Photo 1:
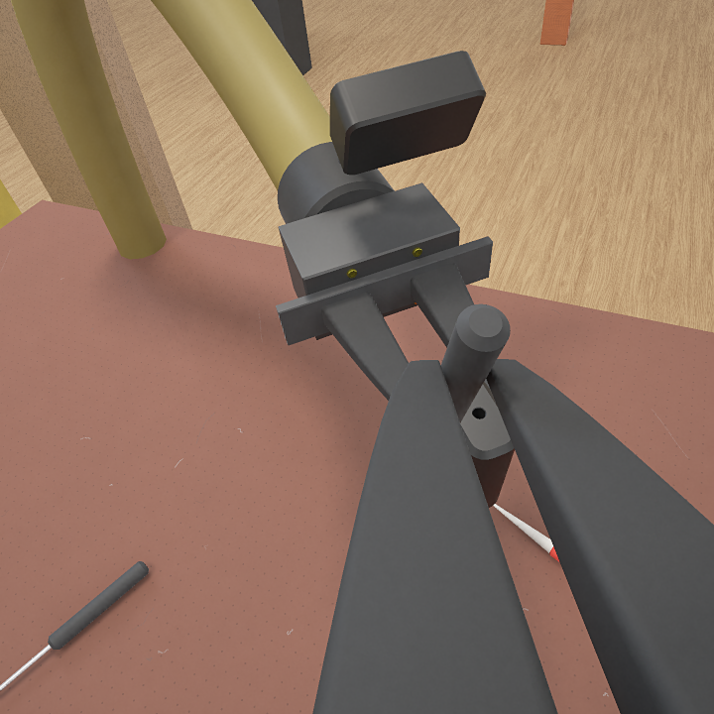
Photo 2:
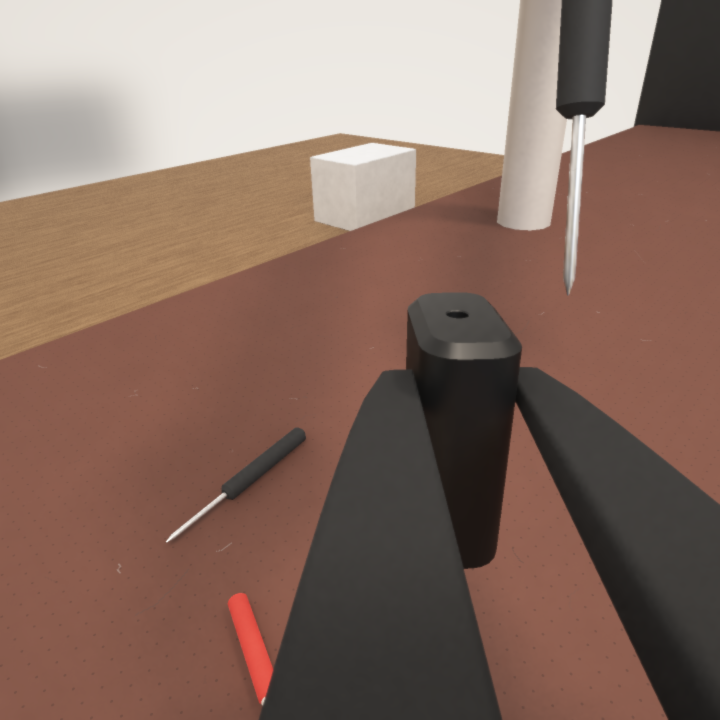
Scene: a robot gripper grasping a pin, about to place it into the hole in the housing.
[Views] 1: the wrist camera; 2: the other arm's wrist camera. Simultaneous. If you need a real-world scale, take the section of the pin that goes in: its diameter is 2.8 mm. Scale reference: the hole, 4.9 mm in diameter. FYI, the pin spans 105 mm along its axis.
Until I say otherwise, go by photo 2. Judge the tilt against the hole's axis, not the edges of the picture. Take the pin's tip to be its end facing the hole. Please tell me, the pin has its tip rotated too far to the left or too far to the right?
Too far to the right.
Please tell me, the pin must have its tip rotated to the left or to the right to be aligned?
To the left.
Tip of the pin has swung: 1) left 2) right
2
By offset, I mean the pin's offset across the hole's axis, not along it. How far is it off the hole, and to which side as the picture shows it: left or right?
24 mm to the right
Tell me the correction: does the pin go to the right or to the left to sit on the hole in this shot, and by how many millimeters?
To the left, 24 millimeters
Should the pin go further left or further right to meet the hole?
left
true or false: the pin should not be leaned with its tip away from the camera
false
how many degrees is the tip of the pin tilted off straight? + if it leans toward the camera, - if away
+12°
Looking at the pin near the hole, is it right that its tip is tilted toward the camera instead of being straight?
Yes
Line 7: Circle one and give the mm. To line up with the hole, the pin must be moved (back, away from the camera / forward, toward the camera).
Forward, toward the camera, 18 mm
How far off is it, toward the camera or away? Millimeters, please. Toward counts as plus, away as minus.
-18 mm
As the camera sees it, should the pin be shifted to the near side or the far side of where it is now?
the near side
